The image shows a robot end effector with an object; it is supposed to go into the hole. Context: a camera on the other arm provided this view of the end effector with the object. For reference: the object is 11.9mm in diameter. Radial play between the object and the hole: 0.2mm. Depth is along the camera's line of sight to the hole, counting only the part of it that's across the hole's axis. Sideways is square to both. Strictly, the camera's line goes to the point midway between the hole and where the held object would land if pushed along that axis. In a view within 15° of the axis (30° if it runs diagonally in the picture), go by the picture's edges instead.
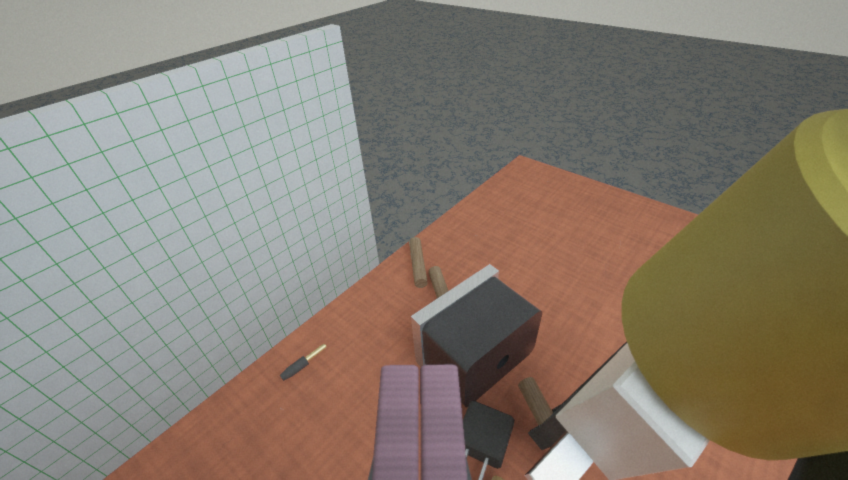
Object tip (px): (526, 382)
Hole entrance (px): (503, 361)
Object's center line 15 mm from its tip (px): (537, 402)
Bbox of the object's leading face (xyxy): [518, 377, 534, 387]
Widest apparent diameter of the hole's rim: 18 px
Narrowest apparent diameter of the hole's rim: 6 px
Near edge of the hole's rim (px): (500, 359)
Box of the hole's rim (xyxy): [496, 354, 509, 368]
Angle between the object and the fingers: 73.5°
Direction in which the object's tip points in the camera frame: [-0.28, -0.62, 0.73]
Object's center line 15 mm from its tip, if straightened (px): (544, 398)
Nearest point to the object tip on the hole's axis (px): (524, 381)
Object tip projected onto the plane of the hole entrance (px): (505, 363)
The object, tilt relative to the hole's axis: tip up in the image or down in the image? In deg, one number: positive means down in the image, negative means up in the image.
-19.6
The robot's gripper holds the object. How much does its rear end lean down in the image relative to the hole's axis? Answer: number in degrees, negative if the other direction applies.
19.6
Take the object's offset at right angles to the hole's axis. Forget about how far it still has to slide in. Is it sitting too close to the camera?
No
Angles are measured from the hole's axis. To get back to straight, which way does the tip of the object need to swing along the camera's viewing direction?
Toward the camera
